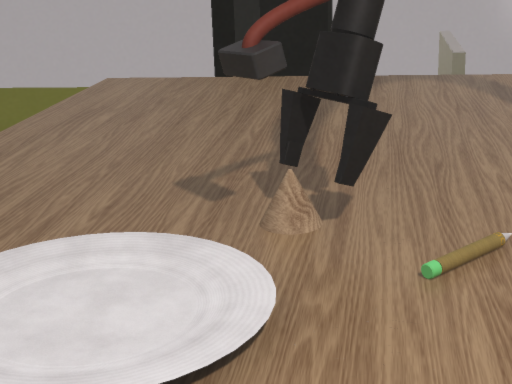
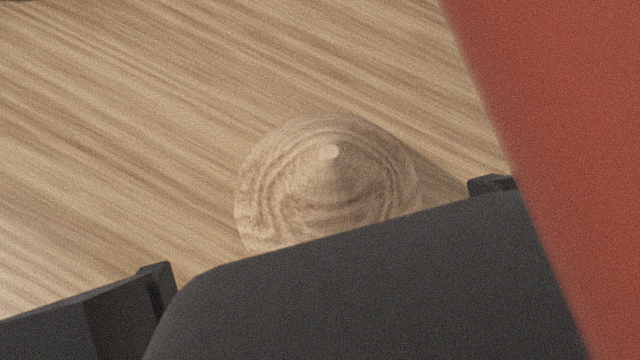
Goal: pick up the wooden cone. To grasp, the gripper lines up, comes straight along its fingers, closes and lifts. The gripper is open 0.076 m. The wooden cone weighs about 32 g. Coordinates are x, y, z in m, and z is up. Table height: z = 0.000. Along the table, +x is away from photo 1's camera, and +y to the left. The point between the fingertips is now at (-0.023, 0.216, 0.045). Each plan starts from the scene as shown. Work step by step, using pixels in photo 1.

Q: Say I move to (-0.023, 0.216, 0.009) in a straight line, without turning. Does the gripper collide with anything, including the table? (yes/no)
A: Path of the gripper's tip: (314, 174) to (315, 211)
Height above the table: 0.045 m to 0.009 m
Nothing is in the way.
Answer: no

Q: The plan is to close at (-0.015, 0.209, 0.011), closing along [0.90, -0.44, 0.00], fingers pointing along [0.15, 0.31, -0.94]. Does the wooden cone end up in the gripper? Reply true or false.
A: Open fingertips: (306, 218) and (335, 194)
Their height above the table: 0.011 m
Way in: a finger hits the wooden cone at (300, 206).
Answer: false
